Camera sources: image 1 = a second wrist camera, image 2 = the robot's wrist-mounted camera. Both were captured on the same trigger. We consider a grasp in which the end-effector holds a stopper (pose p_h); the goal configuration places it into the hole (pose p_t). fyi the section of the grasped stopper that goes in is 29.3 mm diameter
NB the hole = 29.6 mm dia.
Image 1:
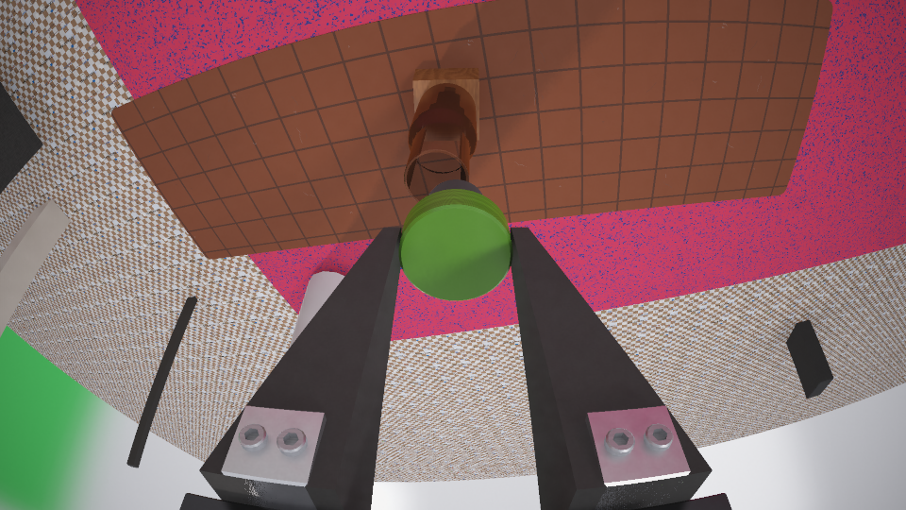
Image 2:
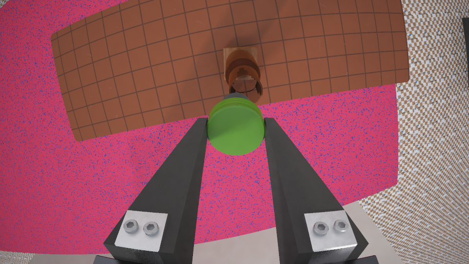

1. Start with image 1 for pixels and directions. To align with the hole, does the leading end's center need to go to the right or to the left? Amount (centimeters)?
left, 1.02 cm
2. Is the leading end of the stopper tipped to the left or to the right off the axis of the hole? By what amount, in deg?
left, 1 deg
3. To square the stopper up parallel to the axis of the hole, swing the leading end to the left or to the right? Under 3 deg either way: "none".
none
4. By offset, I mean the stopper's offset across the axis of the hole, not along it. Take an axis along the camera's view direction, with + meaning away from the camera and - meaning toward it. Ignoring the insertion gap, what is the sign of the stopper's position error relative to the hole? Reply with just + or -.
-
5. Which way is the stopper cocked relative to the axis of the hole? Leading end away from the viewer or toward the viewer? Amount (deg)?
away, 3 deg
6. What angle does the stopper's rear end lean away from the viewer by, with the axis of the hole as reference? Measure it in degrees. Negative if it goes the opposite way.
-3
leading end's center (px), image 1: (455, 206)
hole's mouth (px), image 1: (436, 179)
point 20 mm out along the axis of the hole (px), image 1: (433, 199)
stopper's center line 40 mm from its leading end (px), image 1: (455, 257)
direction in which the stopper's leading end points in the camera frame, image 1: [0.00, -0.53, 0.85]
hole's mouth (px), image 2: (246, 91)
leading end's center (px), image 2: (235, 106)
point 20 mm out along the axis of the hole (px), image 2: (247, 99)
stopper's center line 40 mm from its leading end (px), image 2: (235, 132)
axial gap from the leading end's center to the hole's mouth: 3.07 cm
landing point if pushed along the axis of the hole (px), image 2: (235, 93)
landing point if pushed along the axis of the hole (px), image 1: (457, 176)
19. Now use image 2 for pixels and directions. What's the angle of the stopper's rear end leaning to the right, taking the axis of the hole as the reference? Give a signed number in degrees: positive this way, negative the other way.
-2
